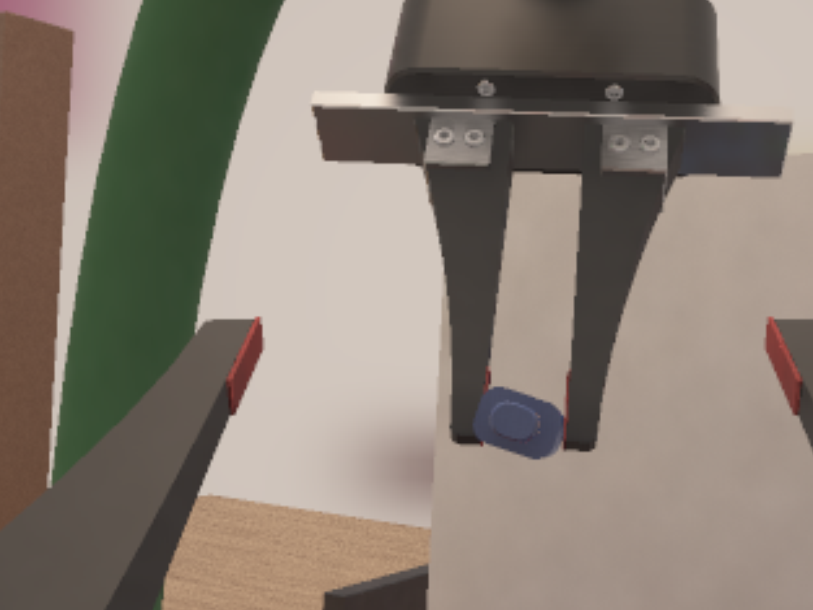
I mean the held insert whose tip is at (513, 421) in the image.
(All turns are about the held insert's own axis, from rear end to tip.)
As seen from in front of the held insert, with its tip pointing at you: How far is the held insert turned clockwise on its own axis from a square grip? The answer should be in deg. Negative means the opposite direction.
15

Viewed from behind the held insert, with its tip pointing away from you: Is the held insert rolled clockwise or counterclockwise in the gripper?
counterclockwise

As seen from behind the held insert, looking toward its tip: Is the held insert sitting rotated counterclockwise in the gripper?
yes
